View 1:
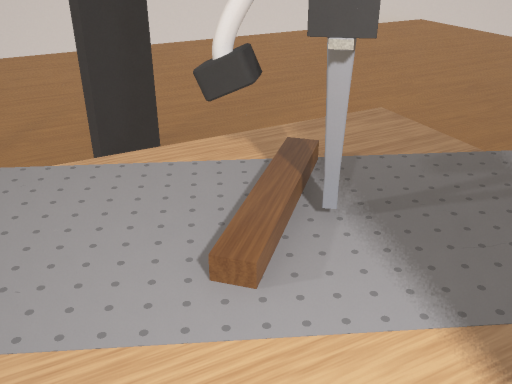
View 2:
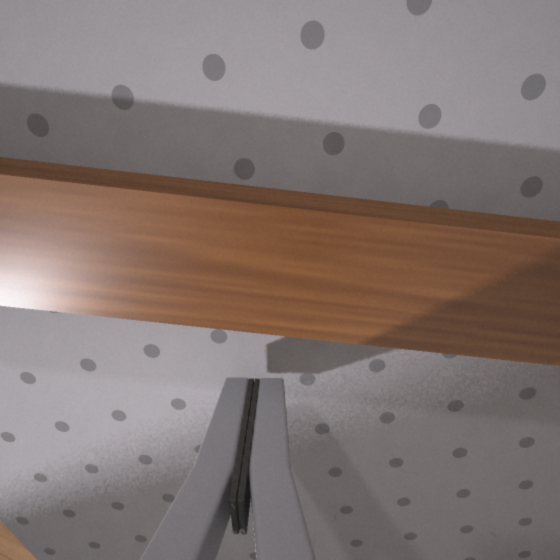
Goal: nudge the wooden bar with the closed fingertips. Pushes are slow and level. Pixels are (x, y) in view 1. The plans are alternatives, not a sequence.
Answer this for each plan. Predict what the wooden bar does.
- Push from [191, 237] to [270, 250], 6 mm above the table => It slides, and turns counterclockwise by about 15° (seen from above).
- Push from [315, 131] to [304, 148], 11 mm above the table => It slides along with almost no turn.
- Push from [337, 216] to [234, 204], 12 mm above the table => It slides, and turns clockwise by about 25° (seen from above).
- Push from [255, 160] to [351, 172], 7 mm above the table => It slides, and turns clockwise by about 35° (seen from above).
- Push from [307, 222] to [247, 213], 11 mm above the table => It slides, and turns clockwise by about 20° (seen from above).
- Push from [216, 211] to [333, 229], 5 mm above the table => It slides, and turns counterclockwise by about 35° (seen from above).
